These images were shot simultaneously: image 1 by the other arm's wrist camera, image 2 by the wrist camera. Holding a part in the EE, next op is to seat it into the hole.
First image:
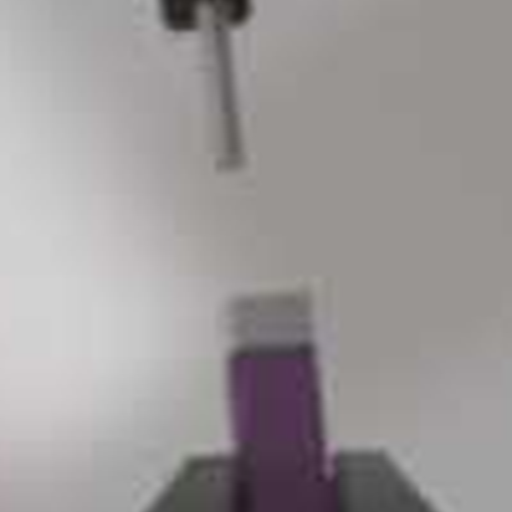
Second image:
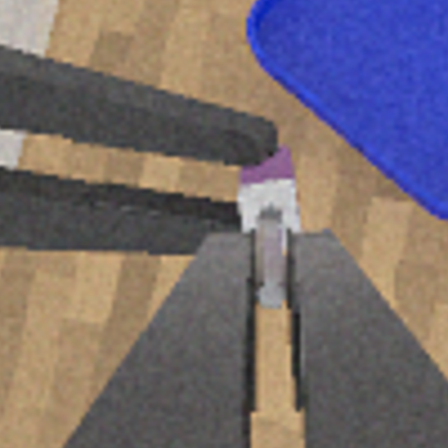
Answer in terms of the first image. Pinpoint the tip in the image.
(229, 166)
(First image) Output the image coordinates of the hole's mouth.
(263, 303)
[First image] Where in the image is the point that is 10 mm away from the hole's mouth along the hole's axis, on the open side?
(254, 224)
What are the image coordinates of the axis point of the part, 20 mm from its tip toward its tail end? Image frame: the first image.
(212, 14)
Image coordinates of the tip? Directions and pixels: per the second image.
(269, 233)
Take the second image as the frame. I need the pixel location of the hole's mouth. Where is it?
(270, 220)
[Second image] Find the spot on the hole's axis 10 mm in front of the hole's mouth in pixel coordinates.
(271, 236)
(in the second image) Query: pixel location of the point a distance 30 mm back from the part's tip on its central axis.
(271, 293)
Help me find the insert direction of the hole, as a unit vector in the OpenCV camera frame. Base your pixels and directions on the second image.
[0.02, -0.22, 0.98]
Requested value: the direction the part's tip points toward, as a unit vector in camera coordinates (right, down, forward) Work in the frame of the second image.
[0.02, -0.22, 0.98]
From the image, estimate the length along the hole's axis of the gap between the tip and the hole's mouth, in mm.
18 mm
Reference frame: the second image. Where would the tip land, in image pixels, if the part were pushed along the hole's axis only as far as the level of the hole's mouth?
(268, 205)
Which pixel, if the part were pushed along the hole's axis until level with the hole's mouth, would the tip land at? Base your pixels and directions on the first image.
(243, 305)
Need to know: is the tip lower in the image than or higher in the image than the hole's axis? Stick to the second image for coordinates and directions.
higher
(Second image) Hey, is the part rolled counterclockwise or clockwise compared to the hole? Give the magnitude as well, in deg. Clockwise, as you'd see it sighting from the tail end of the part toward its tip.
Unclear from this view: probably between 16° clockwise and 23° counterclockwise. A closer look or another angle would help.
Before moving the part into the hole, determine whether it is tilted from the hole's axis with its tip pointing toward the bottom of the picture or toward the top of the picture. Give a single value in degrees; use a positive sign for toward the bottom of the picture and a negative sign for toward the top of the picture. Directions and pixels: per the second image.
0
